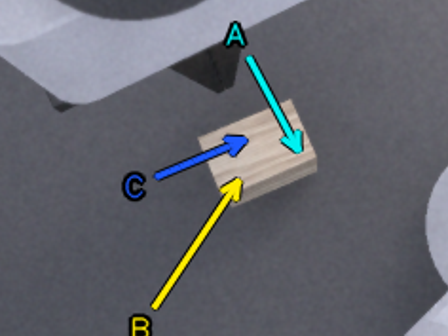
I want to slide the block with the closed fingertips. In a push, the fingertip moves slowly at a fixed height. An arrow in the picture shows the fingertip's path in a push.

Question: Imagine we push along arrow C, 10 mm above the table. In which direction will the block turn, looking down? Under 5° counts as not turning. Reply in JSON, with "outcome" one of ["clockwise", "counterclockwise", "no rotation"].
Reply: {"outcome": "clockwise"}
